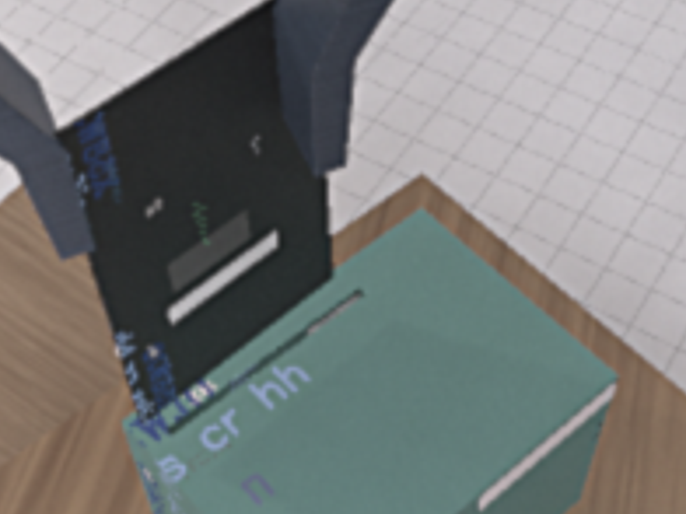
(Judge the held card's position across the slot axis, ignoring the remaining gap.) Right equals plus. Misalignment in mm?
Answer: -6 mm
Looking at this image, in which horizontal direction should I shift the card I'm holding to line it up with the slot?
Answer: To the right.
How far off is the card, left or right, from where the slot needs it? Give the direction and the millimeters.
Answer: 6 mm left
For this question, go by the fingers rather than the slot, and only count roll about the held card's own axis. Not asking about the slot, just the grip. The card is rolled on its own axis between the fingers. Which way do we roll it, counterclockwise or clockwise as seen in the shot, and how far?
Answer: Clockwise, 21°
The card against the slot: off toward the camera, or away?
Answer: toward the camera
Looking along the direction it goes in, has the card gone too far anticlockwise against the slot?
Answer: Yes
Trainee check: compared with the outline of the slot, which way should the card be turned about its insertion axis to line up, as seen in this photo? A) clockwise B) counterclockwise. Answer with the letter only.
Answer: A
